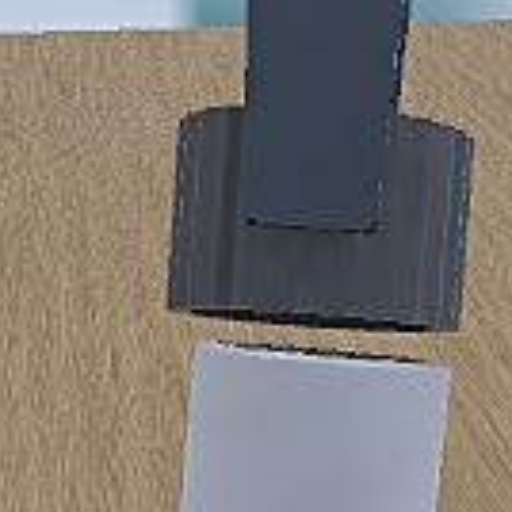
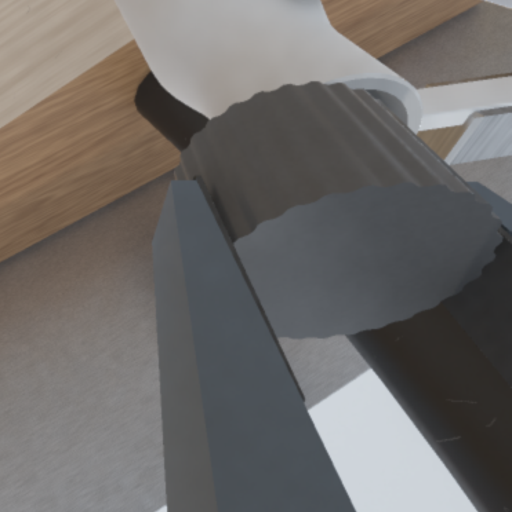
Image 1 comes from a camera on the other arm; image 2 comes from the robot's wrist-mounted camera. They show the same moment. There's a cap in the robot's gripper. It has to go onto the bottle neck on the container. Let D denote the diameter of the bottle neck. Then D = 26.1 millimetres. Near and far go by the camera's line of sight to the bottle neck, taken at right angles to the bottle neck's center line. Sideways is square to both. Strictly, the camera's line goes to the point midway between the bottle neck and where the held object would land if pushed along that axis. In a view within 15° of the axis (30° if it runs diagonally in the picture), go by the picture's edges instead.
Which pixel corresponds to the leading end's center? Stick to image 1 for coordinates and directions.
(312, 321)
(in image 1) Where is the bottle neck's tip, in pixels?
(322, 352)
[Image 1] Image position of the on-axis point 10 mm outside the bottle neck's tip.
(332, 253)
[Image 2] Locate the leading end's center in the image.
(277, 168)
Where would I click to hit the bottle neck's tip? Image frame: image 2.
(332, 147)
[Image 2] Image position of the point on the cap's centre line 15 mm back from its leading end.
(322, 244)
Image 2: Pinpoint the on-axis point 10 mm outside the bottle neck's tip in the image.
(372, 189)
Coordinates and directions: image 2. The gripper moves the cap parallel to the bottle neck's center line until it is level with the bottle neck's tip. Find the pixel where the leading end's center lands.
(268, 157)
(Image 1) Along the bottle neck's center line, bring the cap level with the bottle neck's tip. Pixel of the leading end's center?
(309, 348)
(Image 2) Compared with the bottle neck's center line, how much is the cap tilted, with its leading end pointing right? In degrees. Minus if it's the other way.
3
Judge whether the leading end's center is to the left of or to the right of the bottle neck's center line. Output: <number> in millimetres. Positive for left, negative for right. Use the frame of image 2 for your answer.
8.1
